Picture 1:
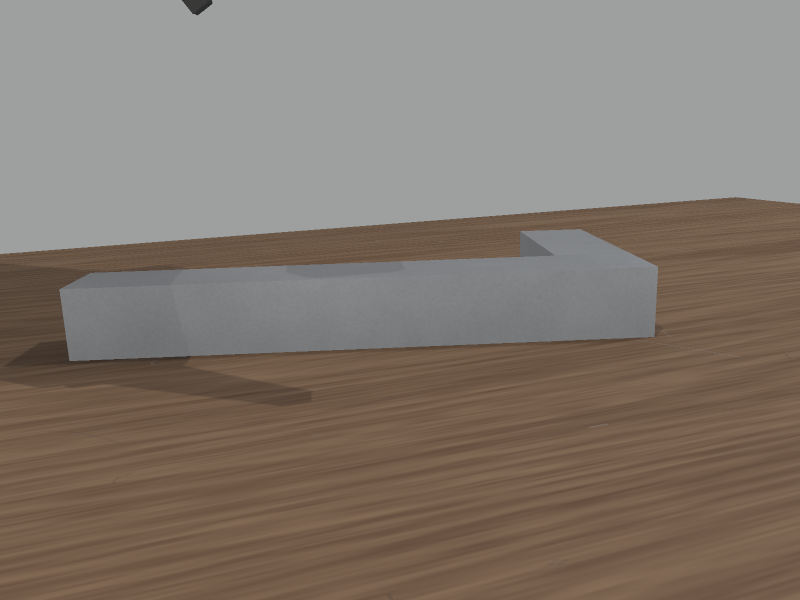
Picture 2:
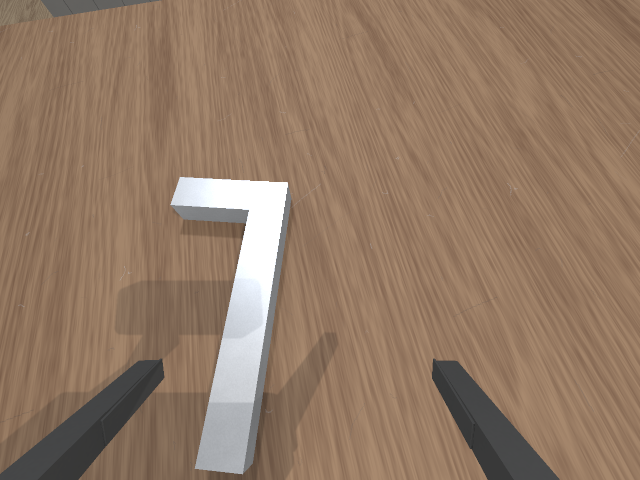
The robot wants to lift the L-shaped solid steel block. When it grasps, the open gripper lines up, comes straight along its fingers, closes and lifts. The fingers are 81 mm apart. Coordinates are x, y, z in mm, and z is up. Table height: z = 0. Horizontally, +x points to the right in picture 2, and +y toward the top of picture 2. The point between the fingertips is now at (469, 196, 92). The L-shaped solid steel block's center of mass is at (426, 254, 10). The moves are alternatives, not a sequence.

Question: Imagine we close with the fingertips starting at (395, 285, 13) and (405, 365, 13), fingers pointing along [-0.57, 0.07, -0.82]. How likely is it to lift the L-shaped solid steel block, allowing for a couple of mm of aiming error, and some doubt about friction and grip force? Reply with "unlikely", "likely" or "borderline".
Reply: borderline

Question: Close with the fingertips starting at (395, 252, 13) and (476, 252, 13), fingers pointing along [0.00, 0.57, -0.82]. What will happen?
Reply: It's held firmly, and lifts cleanly.

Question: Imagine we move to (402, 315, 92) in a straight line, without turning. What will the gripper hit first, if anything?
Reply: Nothing

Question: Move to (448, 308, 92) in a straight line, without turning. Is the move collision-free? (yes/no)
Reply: yes

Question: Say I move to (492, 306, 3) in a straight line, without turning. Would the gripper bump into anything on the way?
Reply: Yes.

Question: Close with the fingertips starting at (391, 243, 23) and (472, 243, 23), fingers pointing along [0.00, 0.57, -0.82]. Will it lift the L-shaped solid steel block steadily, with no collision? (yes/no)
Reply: no

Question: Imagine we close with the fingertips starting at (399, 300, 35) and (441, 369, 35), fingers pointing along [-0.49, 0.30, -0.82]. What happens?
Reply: The fingers miss it, and close on air.

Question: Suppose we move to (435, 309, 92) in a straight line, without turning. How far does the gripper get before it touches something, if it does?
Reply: All the way
